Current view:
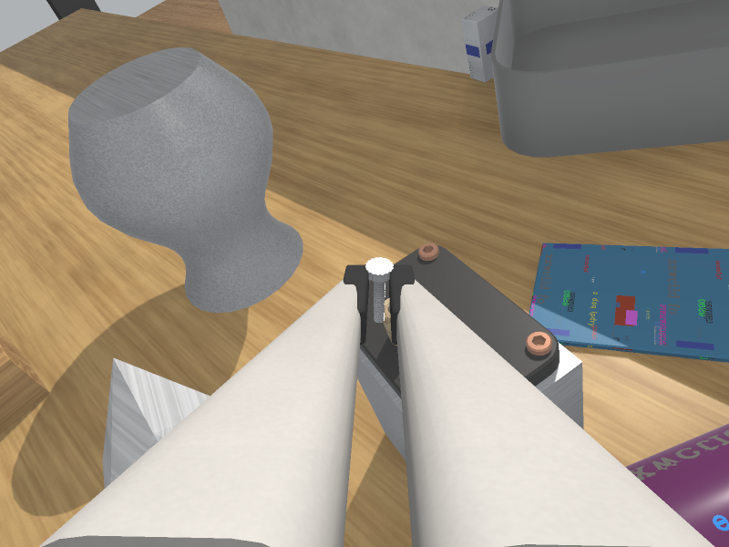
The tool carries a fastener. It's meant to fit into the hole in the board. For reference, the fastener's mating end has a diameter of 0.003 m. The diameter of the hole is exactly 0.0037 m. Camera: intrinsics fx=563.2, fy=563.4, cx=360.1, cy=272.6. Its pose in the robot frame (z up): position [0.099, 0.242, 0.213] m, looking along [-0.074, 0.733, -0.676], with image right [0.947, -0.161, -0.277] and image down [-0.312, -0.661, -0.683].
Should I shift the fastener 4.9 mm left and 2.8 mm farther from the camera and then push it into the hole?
No. That move goes the wrong way. Tilt the fastener's back end 16 degrees left, pivoting on its lower end. Shift the fastener 4.9 mm right and 2.8 mm farther from the camera. Then guide it straight in.
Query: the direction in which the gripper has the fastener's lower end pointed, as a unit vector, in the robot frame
[-0.27, -0.04, -0.96]
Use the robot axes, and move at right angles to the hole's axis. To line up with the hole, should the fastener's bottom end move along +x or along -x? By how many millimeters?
+x, 4.7 mm
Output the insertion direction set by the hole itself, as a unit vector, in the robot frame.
[0.00, 0.00, -1.00]
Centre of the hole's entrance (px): (393,307)
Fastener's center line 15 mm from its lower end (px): (379,277)
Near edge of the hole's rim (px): (395,311)
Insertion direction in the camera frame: [0.28, 0.68, 0.68]
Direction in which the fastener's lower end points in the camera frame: [0.02, 0.77, 0.64]
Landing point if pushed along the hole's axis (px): (379,320)
